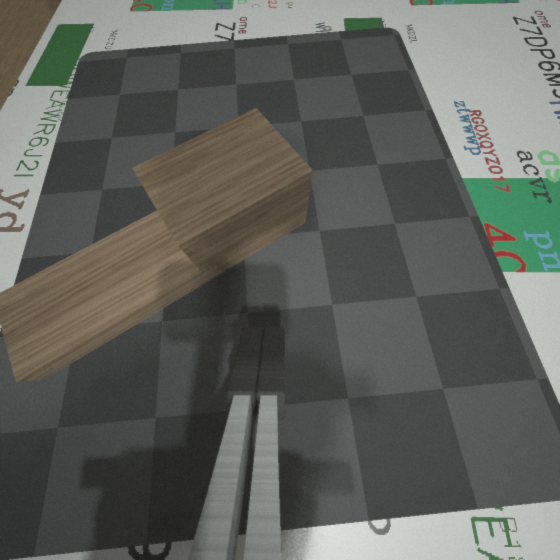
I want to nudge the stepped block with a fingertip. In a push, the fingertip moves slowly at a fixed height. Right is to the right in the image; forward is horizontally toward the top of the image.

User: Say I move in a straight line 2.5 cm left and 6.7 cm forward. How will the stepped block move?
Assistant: It slides, and turns counterclockwise by about 15° (seen from above).

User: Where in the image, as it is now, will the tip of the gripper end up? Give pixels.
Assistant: [223, 218]

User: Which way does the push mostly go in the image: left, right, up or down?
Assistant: up

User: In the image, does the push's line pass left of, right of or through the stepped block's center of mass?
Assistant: Right of it
